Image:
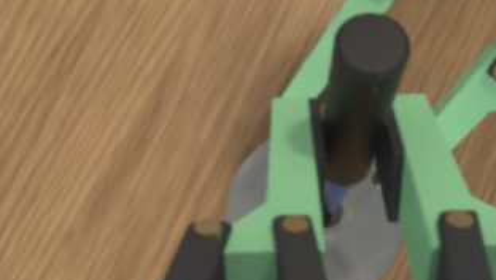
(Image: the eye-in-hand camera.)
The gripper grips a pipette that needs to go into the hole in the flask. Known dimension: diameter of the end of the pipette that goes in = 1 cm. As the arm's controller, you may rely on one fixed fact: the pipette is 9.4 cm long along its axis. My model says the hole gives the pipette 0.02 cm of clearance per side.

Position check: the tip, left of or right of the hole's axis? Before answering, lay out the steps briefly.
Tip at (332, 209), hole at (325, 210)
Gap along the axis ≈ 4.6 mm
Pushed straight in, it lands at (330, 210)
Its miss has a component of 5.5 px right
Scale that way ≈ 3.44 px/mm
Offset = 5.5 / 3.44 = 1.6 mm
Answer: Right
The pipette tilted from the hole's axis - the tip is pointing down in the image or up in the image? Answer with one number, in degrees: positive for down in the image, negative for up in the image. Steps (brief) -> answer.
Tip at (332, 209)
50 mm back along its center line: (348, 141)
If it were straight, that would be at (353, 199)
The difference has a component of 58.4 px up in the image
At about 4.44 px/mm, that's 58.4 / 4.44 = 13.2 mm
Its back end leans asin(13.2 / 50) = 15° that way, so its tip points down in the image
Answer: 15
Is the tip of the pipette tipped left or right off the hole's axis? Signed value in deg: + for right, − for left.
1
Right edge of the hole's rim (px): (343, 210)
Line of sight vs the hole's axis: 5 degrees
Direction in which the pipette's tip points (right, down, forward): [0.00, 0.37, 0.93]
